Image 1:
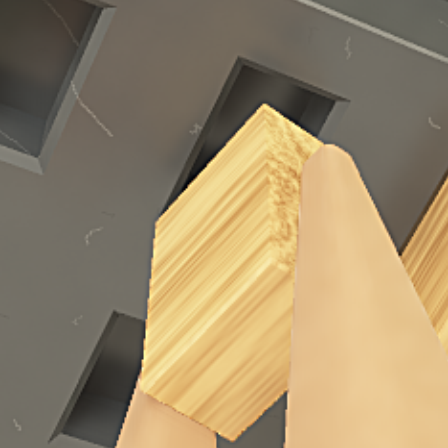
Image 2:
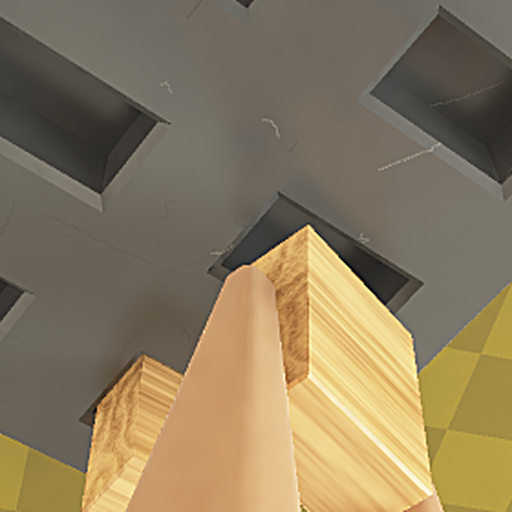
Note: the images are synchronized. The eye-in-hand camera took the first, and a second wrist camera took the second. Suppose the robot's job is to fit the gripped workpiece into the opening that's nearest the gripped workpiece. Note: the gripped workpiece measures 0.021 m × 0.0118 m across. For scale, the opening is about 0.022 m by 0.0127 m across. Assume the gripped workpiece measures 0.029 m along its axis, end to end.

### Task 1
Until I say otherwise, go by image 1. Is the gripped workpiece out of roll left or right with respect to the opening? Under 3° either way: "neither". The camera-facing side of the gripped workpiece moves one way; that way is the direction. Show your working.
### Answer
Across its leading end, its midline runs from (208, 162) to (285, 212)
Matched to the opening, that would run from (202, 171) to (291, 204)
So it's rolled about 14° right
=> Right

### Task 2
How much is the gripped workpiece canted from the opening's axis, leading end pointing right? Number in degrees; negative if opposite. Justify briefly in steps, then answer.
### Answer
Leading end at (247, 187)
20 mm back along its center line: (249, 294)
If it were straight, that would be at (256, 285)
The difference has a component of 7.2 px left
At about 9.51 px/mm, that's 7.2 / 9.51 = 0.8 mm
Its rear end leans asin(0.8 / 20) = 2° that way, so its leading end points right
=> +2

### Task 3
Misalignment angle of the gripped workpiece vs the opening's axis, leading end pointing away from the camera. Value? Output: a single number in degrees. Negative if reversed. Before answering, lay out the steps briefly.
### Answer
If it were straight, the gripped workpiece would be seen about 31° from end-on
It's seen about 34° from end-on
Its rear end leans 34 - 31 = 3° away from the camera, so its leading end points towards the camera
=> -3

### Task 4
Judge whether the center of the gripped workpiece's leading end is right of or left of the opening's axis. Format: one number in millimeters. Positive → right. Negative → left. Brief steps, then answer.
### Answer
Leading end at (247, 187), opening at (253, 159)
Gap along the axis ≈ 7.2 mm
Pushed straight in, it lands at (245, 158)
Its miss has a component of 8.2 px left
Scale that way ≈ 7.98 px/mm
Offset = 8.2 / 7.98 = 1.0 mm
=> -1.0

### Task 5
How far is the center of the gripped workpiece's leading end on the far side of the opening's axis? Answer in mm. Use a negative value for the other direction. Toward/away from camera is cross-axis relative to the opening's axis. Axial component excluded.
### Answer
-0.3

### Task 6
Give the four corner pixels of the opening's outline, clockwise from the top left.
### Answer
(243, 68), (337, 105), (262, 244), (172, 212)

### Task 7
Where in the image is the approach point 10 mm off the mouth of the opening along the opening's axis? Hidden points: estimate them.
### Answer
(257, 201)

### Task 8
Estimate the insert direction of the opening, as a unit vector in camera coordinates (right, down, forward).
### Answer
[-0.07, -0.43, 0.90]

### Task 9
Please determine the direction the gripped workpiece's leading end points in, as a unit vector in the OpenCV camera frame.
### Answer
[-0.03, -0.48, 0.87]

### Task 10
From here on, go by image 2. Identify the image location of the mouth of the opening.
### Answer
(316, 277)

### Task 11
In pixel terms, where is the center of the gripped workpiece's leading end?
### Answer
(324, 304)

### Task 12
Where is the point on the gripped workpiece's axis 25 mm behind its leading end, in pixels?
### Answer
(327, 436)

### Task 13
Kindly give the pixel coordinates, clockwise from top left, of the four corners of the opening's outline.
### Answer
(279, 202), (411, 285), (351, 347), (219, 270)

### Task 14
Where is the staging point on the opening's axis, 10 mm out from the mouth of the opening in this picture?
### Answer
(321, 324)

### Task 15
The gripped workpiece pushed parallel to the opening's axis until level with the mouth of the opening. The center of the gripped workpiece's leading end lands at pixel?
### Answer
(320, 271)

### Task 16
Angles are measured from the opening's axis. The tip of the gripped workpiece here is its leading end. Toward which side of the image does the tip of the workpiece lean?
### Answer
Right

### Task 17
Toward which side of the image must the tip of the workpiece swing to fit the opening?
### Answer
Left
